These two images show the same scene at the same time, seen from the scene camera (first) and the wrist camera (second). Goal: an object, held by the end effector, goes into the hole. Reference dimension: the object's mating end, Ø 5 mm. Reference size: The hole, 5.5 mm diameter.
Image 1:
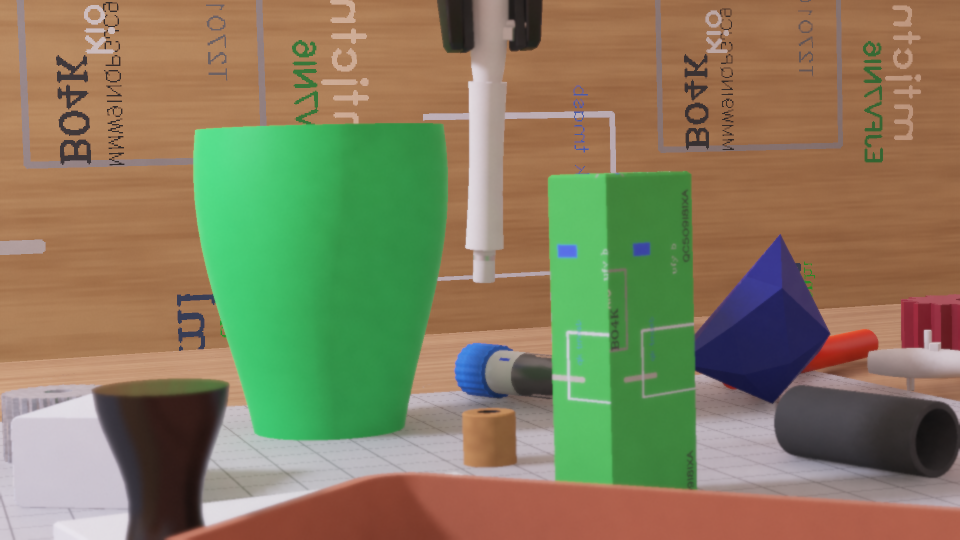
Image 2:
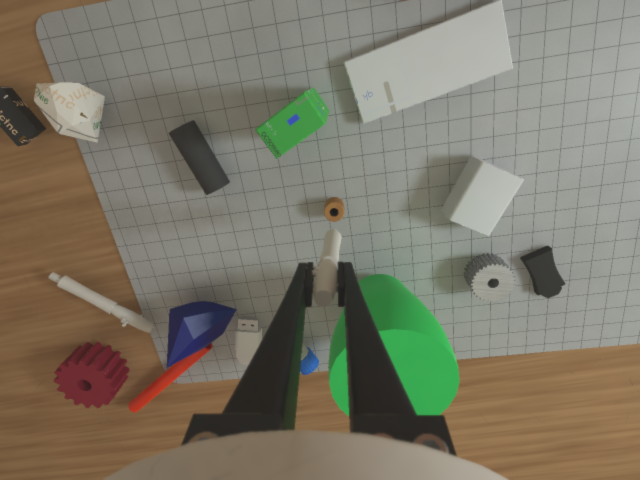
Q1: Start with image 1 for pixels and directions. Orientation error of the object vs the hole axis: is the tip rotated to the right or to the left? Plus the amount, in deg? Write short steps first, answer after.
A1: Tip at (483, 281)
50 mm back along its center line: (488, 61)
If it were straight, that would be at (478, 62)
The difference has a component of 10.0 px to the right
At about 4.42 px/mm, that's 10.0 / 4.42 = 2.3 mm
Its rear end leans asin(2.3 / 50) = 3° that way, so its tip points to the left
So: Left, 3 degrees
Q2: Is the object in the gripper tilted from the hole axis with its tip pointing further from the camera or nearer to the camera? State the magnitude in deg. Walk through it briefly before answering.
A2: If it were straight, the object would be seen about 86° from end-on
It's seen about 82° from end-on
Its rear end leans 86 - 82 = 4° nearer to the camera, so its tip points further from the camera
So: Further, 4 degrees
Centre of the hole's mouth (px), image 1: (488, 411)
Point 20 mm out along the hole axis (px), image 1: (486, 324)
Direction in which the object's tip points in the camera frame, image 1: [-0.02, 0.99, 0.13]
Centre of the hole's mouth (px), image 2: (334, 212)
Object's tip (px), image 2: (333, 233)
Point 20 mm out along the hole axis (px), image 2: (333, 224)
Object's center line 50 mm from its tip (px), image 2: (327, 270)
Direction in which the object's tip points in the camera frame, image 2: [0.08, -0.32, 0.94]
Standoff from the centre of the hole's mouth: 29.8 mm
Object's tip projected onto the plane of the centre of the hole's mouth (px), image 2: (334, 214)
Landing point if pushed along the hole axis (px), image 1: (487, 410)
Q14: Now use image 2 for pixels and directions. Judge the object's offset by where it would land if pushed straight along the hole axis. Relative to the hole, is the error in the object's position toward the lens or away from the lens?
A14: Away from the lens
